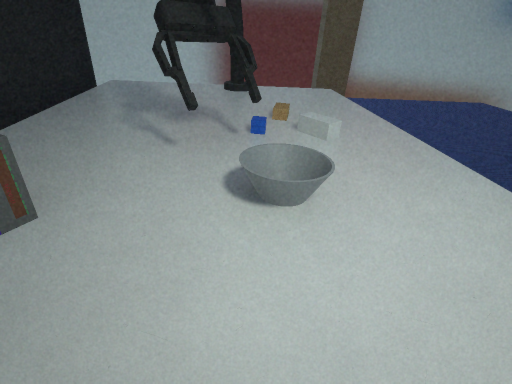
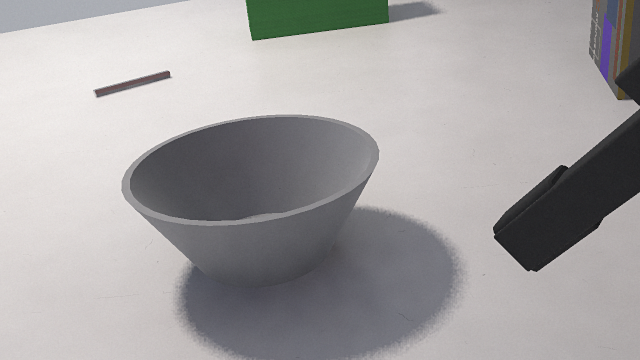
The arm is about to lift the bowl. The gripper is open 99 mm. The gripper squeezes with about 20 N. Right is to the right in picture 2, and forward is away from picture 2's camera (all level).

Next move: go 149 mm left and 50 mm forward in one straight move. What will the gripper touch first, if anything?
Nothing
